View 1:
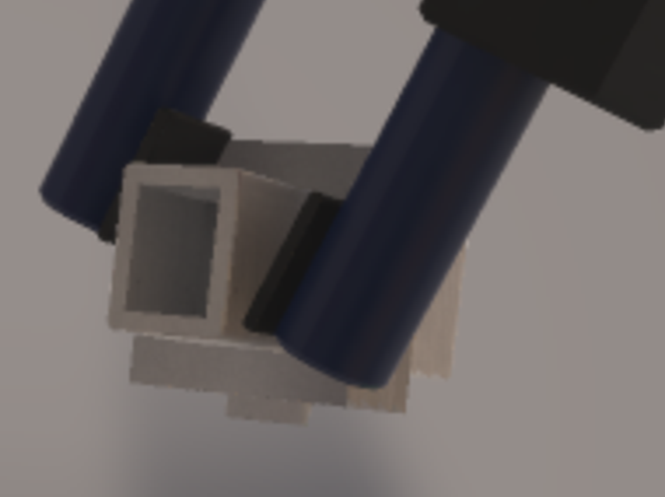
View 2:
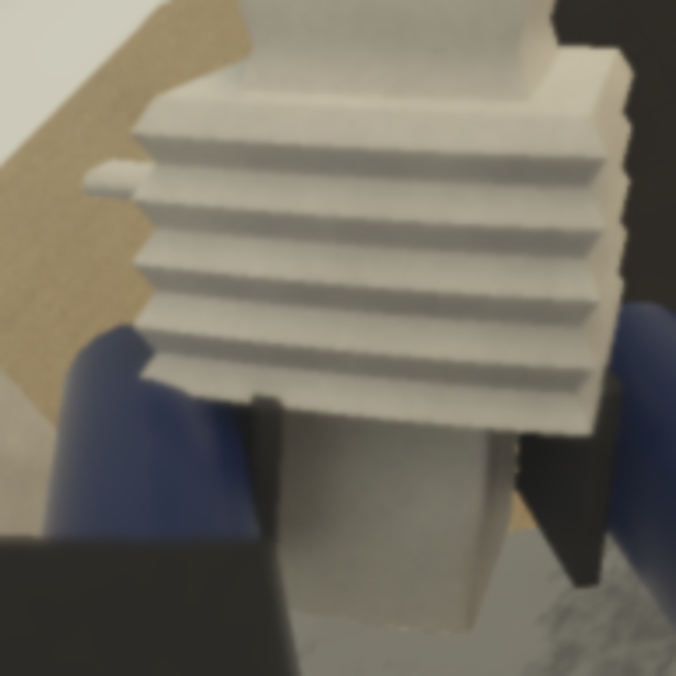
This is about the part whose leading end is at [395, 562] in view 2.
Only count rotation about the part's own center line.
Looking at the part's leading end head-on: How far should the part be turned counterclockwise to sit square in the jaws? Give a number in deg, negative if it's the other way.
-23

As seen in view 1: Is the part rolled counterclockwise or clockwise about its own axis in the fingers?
counterclockwise

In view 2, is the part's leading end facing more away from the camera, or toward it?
away

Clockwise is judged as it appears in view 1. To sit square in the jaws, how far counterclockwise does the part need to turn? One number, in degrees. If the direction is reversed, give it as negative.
-23
